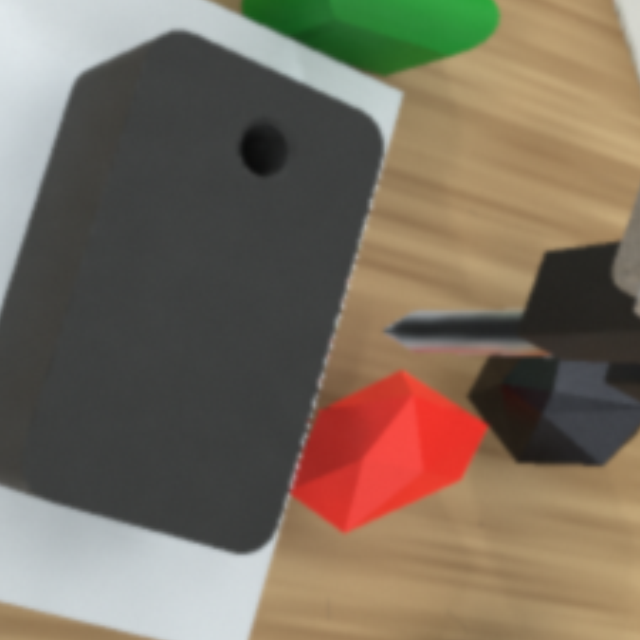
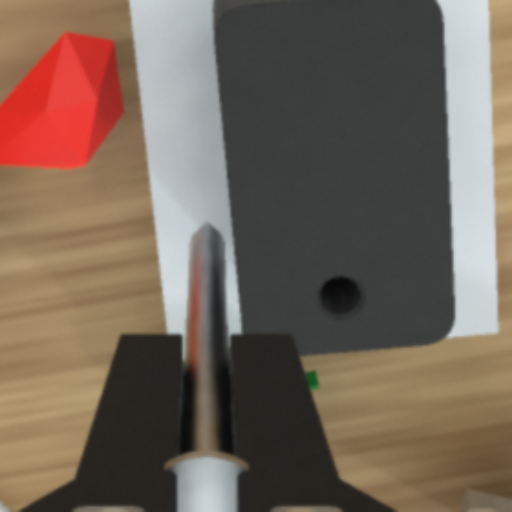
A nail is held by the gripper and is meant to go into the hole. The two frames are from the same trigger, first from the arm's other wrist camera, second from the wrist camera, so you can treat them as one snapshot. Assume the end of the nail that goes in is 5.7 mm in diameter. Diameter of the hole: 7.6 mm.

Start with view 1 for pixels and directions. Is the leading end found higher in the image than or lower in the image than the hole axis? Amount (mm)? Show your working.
Leading end at (385, 331), hole at (266, 149)
Gap along the axis ≈ 7.0 mm
Pushed straight in, it lands at (360, 331)
Its miss has a component of 190.4 px toward the bottom of the picture
Scale that way ≈ 7.0 px/mm
Offset = 190.4 / 7.0 = 27.2 mm
So: Lower, 27.2 mm
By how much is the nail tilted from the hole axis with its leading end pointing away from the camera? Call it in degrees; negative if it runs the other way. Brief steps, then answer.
If it were straight, the nail would be seen about 31° from end-on
It's seen about 31° from end-on
Its tail end leans 31 - 31 = 0°
So: 0
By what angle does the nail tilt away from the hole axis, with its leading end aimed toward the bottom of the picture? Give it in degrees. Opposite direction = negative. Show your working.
Leading end at (385, 331)
20 mm back along its center line: (466, 331)
If it were straight, that would be at (466, 331)
The difference has a component of 0.6 px toward the bottom of the picture
At about 7.72 px/mm, that's 0.6 / 7.72 = 0.1 mm
Its tail end leans asin(0.1 / 20) = 0° that way
So: 0
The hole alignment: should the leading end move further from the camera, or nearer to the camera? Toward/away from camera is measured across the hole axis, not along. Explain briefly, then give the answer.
View 1: leading end at (385, 331), hole at (266, 149)
View 2: leading end at (207, 223), hole at (340, 297)
Let g be the gap along the axis, d the offset away from view 1's camera, and s the offset downward in view 1
s ≈ 27.2 mm
In view 1 it looks 10.3 mm out along the axis: 0.46 g + 0.88 d - 0.13 s = 10.3
In view 2 it looks -18.0 mm across the axis (right is positive): -0.97 d - 0.23 s = -18.0
Solving: g = 6.9 mm, d = 12.1 mm
So: Nearer
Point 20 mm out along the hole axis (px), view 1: (336, 132)
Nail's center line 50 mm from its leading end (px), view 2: (206, 387)
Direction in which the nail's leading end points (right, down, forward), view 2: [0.00, -0.22, 0.98]
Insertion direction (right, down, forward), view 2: [0.00, -0.22, 0.98]
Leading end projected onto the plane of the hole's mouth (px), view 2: (207, 208)
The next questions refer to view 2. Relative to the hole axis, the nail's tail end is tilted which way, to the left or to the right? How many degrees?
0°
